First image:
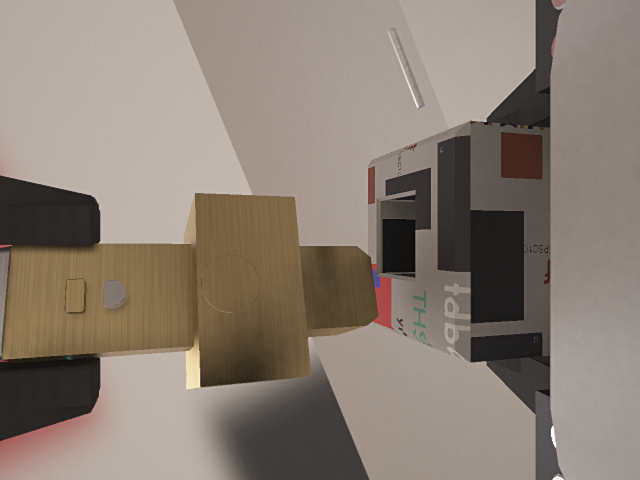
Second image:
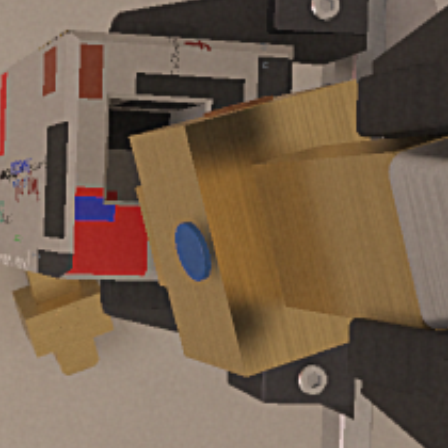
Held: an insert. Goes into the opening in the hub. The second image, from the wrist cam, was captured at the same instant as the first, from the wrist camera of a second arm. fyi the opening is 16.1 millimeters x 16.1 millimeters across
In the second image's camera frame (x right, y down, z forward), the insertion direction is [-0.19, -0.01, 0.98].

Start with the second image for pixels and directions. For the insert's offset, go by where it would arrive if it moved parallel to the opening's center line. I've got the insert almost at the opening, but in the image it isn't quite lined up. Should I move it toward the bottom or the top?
top
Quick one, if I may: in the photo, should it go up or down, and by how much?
Up, 11 mm
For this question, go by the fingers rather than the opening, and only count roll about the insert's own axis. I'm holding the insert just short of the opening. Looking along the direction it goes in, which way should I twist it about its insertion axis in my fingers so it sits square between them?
Clockwise
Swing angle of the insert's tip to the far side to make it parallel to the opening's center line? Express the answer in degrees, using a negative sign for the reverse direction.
3
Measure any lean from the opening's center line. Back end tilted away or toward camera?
away
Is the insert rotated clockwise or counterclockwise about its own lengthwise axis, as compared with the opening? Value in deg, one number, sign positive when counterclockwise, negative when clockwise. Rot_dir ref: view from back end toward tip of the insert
17
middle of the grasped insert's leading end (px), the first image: (362, 292)
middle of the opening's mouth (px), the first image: (394, 236)
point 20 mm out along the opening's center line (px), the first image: (301, 236)
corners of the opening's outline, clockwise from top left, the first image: (377, 200), (413, 194), (413, 278), (377, 272)
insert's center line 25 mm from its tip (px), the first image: (237, 296)
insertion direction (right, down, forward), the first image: [0.95, 0.00, 0.30]
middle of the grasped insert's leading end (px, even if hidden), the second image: (183, 222)
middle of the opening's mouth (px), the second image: (158, 151)
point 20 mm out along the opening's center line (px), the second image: (209, 143)
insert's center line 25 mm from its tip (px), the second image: (266, 225)
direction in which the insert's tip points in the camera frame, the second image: [-0.24, -0.01, 0.97]
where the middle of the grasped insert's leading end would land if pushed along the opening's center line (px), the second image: (164, 222)
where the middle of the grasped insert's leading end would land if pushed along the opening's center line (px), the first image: (397, 291)
